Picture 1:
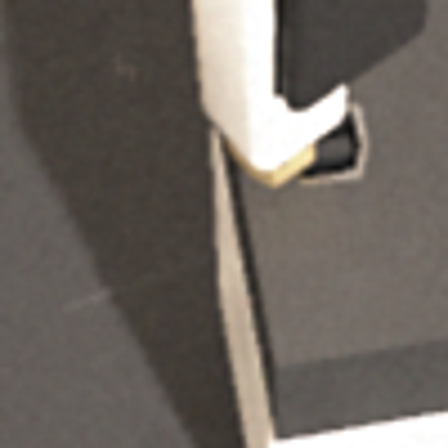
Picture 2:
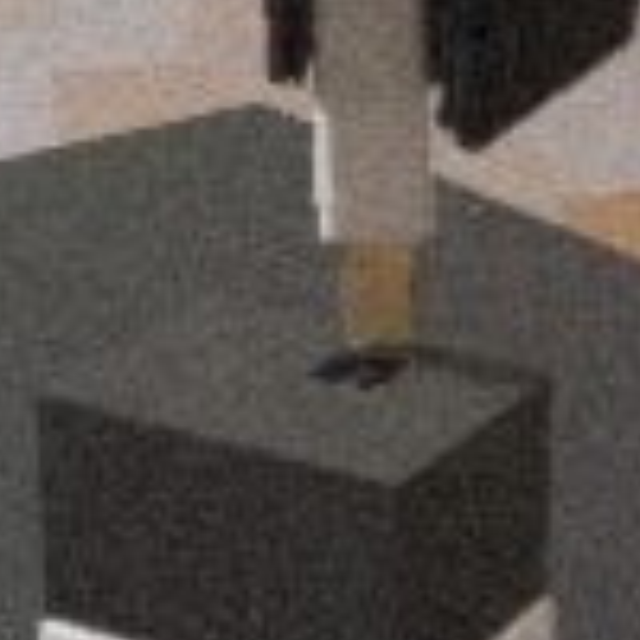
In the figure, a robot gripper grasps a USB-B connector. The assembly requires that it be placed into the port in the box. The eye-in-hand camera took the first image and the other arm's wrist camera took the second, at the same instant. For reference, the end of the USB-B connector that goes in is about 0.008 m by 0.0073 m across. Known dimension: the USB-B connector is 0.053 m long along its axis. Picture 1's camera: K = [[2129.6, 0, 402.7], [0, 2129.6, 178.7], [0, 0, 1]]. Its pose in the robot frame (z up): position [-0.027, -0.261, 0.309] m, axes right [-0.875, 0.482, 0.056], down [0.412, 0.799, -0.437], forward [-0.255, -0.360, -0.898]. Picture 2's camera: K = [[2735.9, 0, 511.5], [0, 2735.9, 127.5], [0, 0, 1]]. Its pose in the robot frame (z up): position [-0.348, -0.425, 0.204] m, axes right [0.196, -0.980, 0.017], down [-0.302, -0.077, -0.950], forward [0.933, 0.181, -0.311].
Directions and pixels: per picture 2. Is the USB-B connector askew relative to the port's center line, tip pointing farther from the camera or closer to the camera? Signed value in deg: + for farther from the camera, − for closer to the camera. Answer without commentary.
-2
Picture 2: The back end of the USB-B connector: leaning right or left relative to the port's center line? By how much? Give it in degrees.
1 deg left
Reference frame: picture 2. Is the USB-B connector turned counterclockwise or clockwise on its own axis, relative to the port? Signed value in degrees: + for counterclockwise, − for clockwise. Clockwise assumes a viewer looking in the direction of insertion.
28
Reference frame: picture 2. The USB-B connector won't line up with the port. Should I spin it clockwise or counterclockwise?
Spin it 28° clockwise.
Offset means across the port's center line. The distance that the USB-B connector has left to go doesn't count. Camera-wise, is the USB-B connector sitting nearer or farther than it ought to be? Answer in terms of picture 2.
farther
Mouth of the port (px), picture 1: [323, 145]
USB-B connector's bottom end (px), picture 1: [274, 151]
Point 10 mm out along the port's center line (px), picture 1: [325, 105]
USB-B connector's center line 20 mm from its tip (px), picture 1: [272, 74]
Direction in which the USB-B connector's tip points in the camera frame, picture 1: [-0.04, 0.40, 0.92]
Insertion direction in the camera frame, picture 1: [-0.06, 0.44, 0.90]
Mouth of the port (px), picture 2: [357, 371]
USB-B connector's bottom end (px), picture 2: [379, 331]
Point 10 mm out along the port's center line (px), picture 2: [357, 284]
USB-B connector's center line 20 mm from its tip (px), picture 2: [375, 156]
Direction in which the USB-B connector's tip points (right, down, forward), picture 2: [0.01, 0.96, 0.28]
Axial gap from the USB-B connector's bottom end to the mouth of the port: 2 mm
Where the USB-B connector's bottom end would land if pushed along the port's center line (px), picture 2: [379, 351]
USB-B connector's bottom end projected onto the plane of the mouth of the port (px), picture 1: [274, 160]
